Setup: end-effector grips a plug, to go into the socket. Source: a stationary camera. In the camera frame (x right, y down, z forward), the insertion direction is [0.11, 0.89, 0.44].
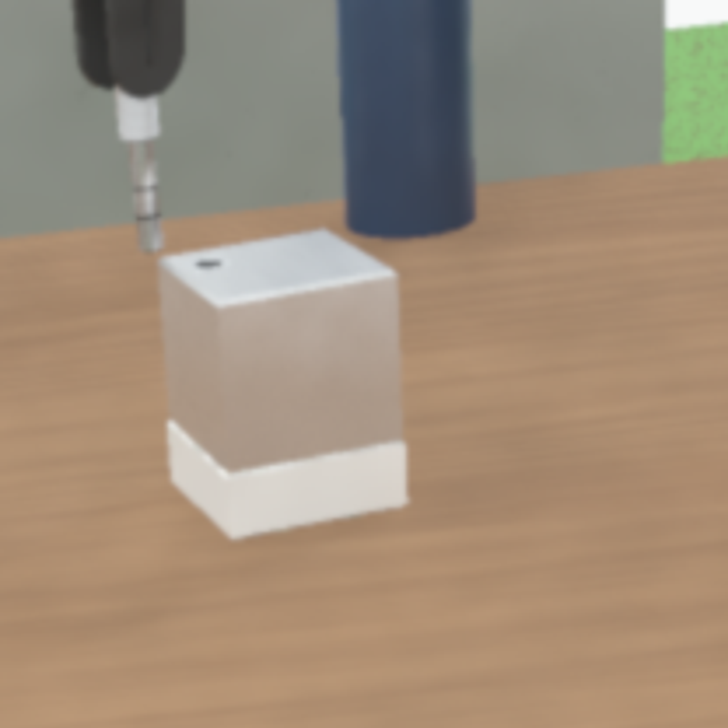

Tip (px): x=151, y=251
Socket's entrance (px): x=208, y=264
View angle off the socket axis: 74°
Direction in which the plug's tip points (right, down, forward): [0.13, 0.91, 0.40]
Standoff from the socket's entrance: 1.0 mm
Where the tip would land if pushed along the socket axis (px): x=151, y=255
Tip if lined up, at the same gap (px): x=208, y=260

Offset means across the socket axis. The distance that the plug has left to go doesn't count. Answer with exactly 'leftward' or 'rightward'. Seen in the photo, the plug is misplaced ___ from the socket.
leftward

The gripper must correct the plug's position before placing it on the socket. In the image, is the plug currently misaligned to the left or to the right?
To the left

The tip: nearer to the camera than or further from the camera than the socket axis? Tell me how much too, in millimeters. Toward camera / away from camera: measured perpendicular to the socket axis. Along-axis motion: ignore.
Unclear from this view: probably between 4.0 mm further and 18.0 mm further. I'd look again from closer, or from another side.
